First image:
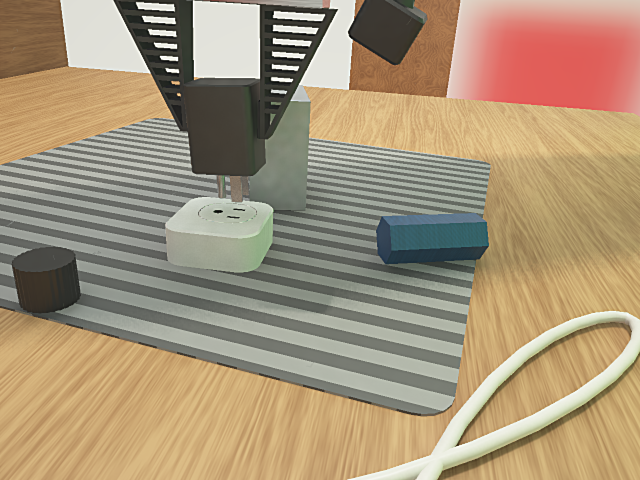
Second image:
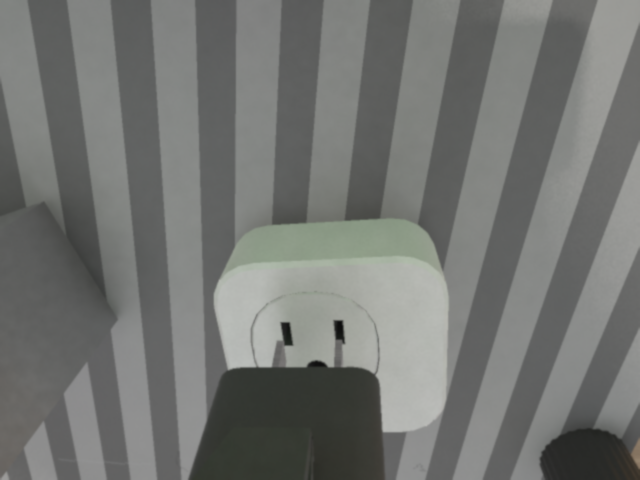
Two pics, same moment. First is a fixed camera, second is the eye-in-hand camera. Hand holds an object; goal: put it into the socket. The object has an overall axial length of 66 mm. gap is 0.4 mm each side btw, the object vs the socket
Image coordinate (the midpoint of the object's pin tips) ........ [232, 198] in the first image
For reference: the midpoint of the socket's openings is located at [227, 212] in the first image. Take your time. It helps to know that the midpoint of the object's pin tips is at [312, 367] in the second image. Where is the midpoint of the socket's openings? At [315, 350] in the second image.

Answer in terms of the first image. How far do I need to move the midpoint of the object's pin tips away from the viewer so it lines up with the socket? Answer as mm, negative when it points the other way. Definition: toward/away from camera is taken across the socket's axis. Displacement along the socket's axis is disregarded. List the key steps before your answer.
The first image: tip at [232, 198], socket at [227, 212]
The second image: tip at [312, 367], socket at [315, 350]
Let g be the gap along the axis, d the offset away from the first image's camera, and s the offset to the right in the first image
s ≈ 2.6 mm
In the first image it looks 8.4 mm out along the axis: 0.93 g + 0.37 d = 8.4
In the second image it looks -0.2 mm across the axis (right is positive): -0.89 d - 0.46 s = -0.2
Solving: g = 9.5 mm, d = -1.1 mm
So: 1.1
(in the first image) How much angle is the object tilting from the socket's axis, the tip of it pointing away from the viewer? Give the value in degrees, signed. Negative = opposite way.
-1
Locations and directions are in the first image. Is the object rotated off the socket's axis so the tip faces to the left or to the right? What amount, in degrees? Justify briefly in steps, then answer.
Tip at [232, 198]
50 mm back along its center line: [225, 110]
If it were straight, that would be at [231, 111]
The difference has a component of 5.9 px to the left
At about 1.87 px/mm, that's 5.9 / 1.87 = 3.2 mm
Its tail end leans asin(3.2 / 50) = 4° that way, so its tip points to the right
So: Right, 4°
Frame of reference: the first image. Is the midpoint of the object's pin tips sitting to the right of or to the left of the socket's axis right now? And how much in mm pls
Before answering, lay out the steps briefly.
Tip at [232, 198], socket at [227, 212]
Gap along the axis ≈ 9.4 mm
Pushed straight in, it lands at [232, 213]
Its miss has a component of 4.5 px to the right
Scale that way ≈ 1.73 px/mm
Offset = 4.5 / 1.73 = 2.6 mm
So: Right, 2.6 mm
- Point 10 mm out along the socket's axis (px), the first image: [227, 196]
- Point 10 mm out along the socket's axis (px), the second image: [311, 378]
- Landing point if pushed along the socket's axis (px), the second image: [315, 340]
